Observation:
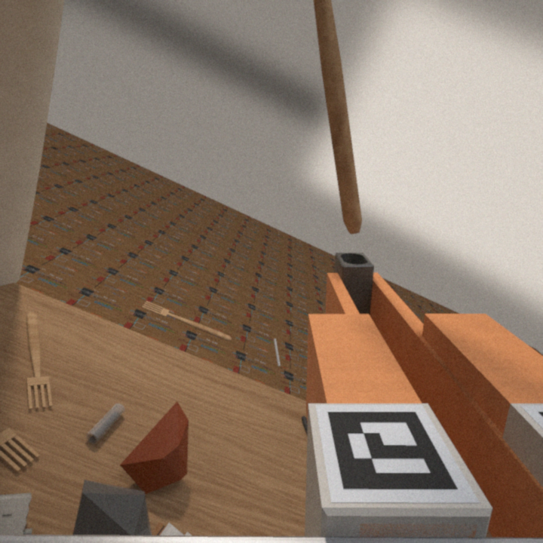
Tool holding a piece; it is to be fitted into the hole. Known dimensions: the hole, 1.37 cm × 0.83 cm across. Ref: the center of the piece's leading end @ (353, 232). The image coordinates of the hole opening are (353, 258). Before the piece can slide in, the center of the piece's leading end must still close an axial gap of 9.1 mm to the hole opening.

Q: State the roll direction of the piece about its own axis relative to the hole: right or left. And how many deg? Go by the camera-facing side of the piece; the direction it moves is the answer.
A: 0 degrees
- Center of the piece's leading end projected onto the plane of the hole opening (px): (352, 257)
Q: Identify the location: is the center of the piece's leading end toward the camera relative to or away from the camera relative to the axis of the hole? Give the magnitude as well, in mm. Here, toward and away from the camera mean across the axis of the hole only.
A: Away, 2 mm
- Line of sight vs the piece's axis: 79 degrees
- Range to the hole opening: 13.0 cm
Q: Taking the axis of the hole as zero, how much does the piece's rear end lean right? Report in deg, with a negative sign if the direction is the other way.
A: -11
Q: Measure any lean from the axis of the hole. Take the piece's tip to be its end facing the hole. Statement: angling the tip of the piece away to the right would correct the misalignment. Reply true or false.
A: false
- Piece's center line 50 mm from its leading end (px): (332, 76)
